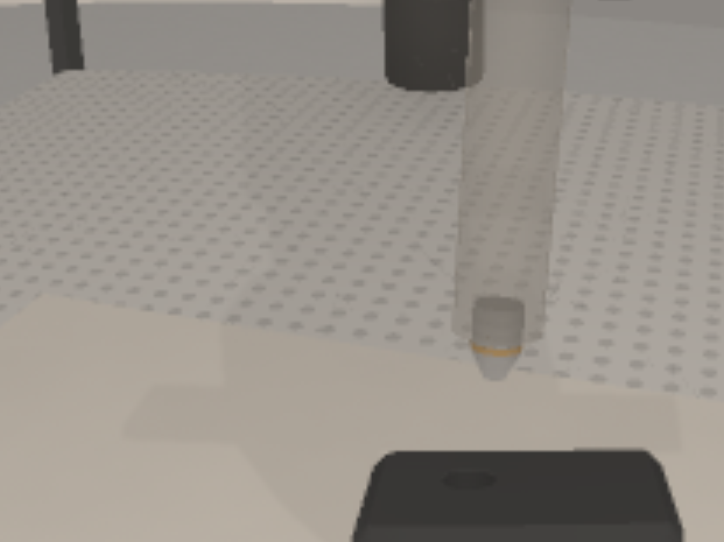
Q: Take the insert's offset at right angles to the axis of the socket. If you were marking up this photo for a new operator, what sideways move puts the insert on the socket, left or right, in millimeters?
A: Left, 2.9 mm
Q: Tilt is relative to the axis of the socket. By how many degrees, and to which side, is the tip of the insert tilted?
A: 4.7° to the left
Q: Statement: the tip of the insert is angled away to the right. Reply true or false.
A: false
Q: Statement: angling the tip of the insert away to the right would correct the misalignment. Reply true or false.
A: true
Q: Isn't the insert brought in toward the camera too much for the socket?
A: No
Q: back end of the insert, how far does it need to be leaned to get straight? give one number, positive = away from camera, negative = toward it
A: +2.3°
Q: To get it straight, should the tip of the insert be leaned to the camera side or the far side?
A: Lean it 2.3° to the camera side.
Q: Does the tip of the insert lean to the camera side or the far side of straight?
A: It leans to the far side, by 2.3°.
